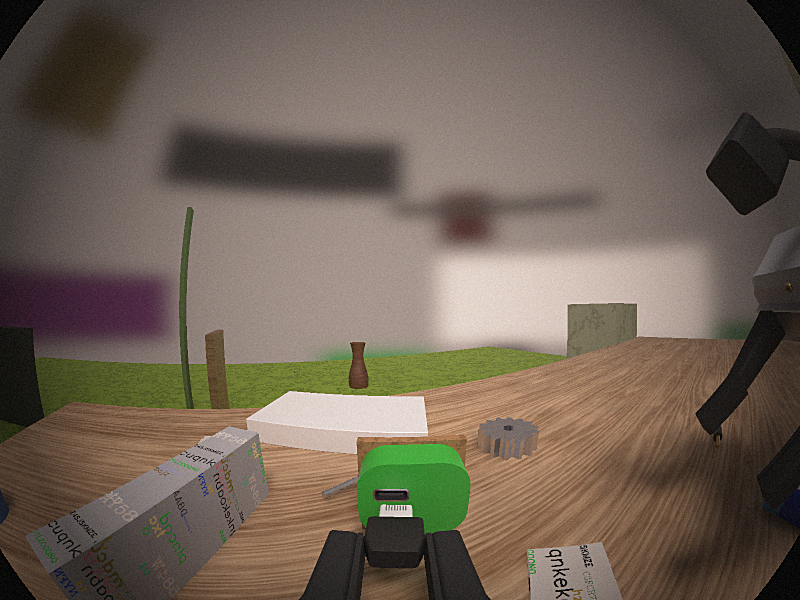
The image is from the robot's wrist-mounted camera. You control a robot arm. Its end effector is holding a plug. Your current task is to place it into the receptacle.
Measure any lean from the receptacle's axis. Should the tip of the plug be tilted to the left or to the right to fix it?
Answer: The tip should be tilted to the left.
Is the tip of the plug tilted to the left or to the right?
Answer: The tip is tilted to the right.
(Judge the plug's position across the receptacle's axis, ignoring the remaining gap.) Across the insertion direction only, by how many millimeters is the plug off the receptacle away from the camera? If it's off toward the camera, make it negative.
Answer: +3.4 mm
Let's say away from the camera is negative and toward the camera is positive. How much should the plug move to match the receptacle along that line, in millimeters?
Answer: +3.4 mm
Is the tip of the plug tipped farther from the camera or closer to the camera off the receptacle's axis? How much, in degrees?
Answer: Farther, 3°
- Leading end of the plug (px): [396, 508]
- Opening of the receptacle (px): [391, 495]
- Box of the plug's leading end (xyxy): [380, 504, 412, 513]
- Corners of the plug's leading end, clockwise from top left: [380, 504], [412, 504], [412, 513], [380, 512]
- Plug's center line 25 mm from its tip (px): [394, 553]
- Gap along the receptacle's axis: 4.4 mm
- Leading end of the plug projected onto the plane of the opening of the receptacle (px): [396, 501]
